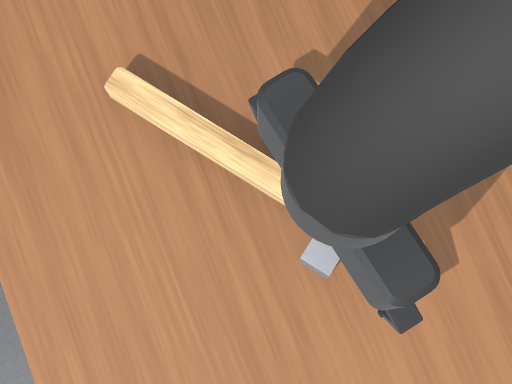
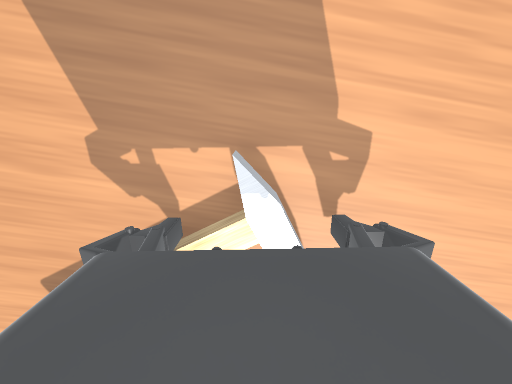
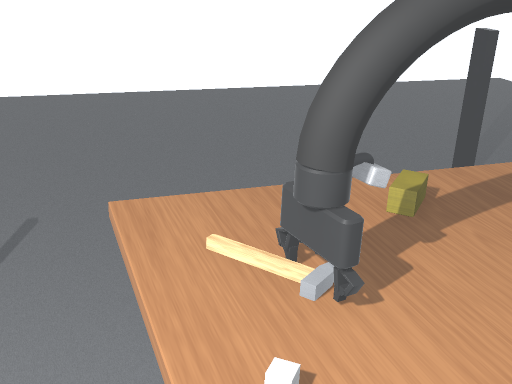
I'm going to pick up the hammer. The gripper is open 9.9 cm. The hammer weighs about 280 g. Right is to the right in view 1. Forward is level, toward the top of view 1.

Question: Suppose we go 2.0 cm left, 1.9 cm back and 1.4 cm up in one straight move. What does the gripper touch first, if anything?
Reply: The hammer
